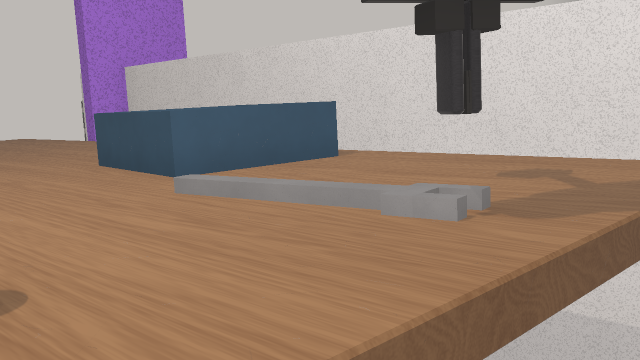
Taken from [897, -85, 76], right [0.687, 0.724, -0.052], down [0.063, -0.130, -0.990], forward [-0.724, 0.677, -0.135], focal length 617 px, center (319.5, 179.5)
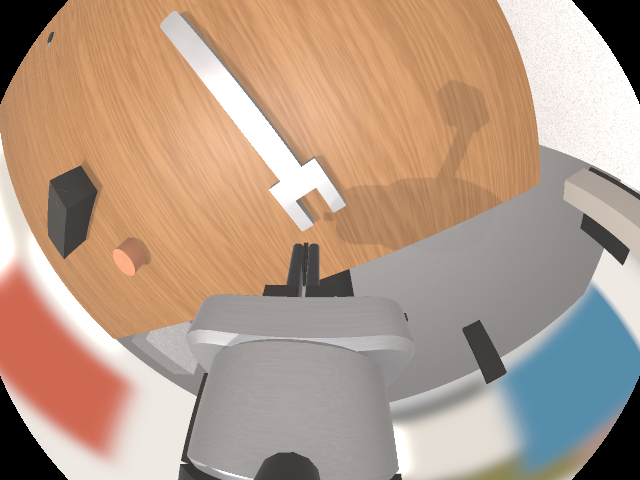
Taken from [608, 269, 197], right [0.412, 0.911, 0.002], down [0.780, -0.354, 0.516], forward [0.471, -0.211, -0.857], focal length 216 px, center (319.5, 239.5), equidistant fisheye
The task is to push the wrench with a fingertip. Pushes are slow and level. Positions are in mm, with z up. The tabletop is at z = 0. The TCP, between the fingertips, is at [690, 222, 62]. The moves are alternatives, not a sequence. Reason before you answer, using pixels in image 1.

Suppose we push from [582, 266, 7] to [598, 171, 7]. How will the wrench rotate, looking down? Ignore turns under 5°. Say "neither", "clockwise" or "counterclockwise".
Center of mass: [315, 192]
Path: [374, 183] to [295, 205]
Looking along the push, its line passes 22 mm left of the center of mass.
Pushing on the left turns it clockwise.
Answer: clockwise

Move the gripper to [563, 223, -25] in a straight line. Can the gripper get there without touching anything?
Path of the gripper's tip: [459, 113] to [318, 232]
Height above the table: 62 mm to -25 mm
After 86 mm, a finger hits the wrench at [364, 185].
Answer: No

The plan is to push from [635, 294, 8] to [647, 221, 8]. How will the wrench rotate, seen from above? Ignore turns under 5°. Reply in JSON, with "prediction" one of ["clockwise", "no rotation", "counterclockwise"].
Center of mass: [315, 192]
Path: [452, 183] to [403, 199]
Looking along the push, its line passes 78 mm left of the center of mass.
Pushing on the left turns it clockwise.
Answer: {"prediction": "clockwise"}

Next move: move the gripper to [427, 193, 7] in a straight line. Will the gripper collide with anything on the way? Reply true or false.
Path of the gripper's tip: [459, 113] to [184, 184]
Height above the table: 62 mm to 7 mm
After 238 mm, a finger hits the wrench at [210, 179].
Answer: true

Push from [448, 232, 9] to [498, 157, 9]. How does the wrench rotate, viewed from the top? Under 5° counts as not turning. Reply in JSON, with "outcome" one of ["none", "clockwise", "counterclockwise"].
Center of mass: [315, 192]
Path: [235, 176] to [193, 193]
Looking along the push, its line passes 91 mm right of the center of mass.
Pushing on the right turns it counterclockwise.
Answer: {"outcome": "counterclockwise"}

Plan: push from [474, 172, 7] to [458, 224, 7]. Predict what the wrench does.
Center of mass: [315, 192]
Path: [192, 191] to [234, 181]
Looking along the push, its line passes 103 mm left of the center of mass.
Pushing on the left turns it clockwise.
Answer: It slides, and turns clockwise by about 15° (seen from above).

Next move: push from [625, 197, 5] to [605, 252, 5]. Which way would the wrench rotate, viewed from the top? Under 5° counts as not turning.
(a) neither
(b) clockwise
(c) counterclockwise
Center of mass: [315, 192]
Path: [353, 206] to [385, 192]
Looking along the push, its line passes 47 mm right of the center of mass.
Pushing on the right turns it counterclockwise.
Answer: c
